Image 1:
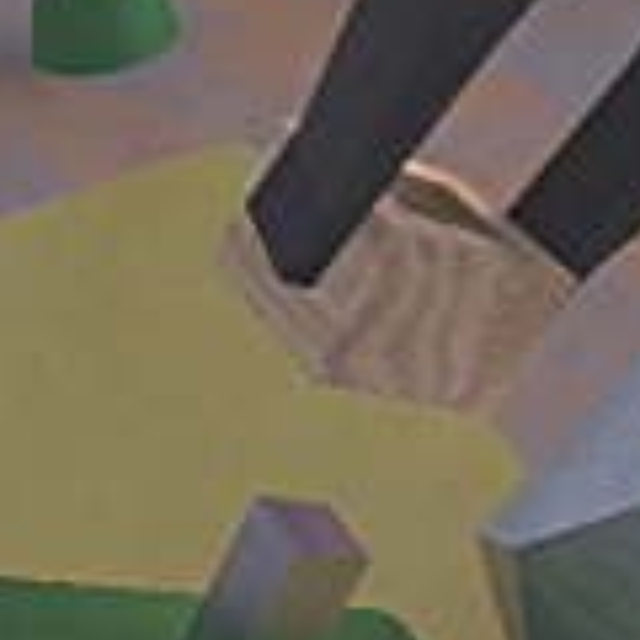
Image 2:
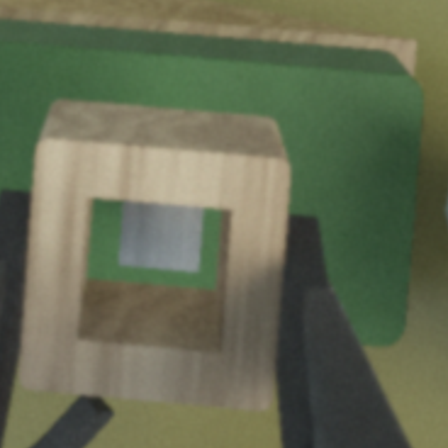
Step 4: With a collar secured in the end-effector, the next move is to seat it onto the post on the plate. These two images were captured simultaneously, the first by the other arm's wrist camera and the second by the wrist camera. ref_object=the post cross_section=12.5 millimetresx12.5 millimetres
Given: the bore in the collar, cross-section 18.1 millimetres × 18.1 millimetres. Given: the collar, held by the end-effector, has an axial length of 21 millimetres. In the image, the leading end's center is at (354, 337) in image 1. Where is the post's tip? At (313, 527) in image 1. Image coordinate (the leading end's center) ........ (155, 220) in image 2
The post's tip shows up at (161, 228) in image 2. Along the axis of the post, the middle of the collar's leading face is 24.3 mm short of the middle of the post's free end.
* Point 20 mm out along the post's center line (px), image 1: (380, 403)
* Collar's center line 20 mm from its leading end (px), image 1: (424, 206)
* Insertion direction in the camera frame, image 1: [-0.45, 0.78, 0.44]
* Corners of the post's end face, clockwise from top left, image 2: (124, 186), (204, 192), (198, 271), (118, 264)
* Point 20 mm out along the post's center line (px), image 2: (160, 274)
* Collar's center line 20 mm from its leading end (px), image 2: (154, 271)
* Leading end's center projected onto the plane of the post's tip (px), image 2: (157, 170)
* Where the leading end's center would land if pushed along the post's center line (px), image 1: (276, 486)
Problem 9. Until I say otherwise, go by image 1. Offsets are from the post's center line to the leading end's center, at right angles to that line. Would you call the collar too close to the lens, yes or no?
No
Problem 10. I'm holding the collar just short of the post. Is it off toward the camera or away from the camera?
It's off away from the camera.
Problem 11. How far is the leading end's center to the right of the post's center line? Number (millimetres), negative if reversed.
-7
